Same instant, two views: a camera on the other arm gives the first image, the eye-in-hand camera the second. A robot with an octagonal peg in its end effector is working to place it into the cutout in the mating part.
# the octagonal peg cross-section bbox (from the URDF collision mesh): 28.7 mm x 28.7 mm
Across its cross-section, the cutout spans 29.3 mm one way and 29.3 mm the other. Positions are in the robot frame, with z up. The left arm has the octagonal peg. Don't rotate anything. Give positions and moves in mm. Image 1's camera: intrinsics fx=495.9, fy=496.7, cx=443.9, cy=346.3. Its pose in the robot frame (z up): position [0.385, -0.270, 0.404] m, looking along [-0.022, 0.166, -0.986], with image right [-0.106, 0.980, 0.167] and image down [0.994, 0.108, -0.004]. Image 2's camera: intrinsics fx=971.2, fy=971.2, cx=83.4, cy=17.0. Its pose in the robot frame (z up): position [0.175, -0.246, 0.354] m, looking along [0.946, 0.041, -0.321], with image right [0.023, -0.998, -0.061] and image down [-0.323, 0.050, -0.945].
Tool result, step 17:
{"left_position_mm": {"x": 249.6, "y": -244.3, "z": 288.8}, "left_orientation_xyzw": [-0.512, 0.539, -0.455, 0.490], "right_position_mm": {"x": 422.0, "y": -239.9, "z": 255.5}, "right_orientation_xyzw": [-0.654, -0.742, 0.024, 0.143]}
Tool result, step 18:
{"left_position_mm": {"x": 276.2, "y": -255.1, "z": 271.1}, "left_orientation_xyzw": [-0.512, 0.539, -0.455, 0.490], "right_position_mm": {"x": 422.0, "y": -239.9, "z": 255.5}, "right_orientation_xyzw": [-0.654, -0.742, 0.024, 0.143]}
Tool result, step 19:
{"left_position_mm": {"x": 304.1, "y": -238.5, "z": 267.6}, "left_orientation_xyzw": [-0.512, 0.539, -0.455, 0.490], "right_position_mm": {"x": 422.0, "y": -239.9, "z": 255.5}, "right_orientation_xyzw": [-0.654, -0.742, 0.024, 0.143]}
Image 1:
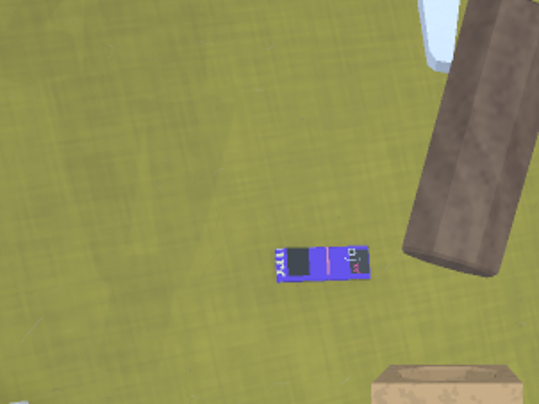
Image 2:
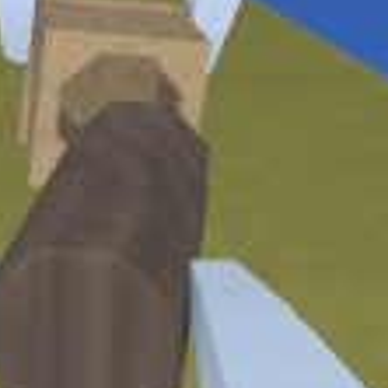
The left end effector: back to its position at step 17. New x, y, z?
{"x": 249.6, "y": -244.3, "z": 288.8}

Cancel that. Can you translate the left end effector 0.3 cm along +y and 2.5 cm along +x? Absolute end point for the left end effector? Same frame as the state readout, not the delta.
{"x": 329.1, "y": -235.5, "z": 267.6}
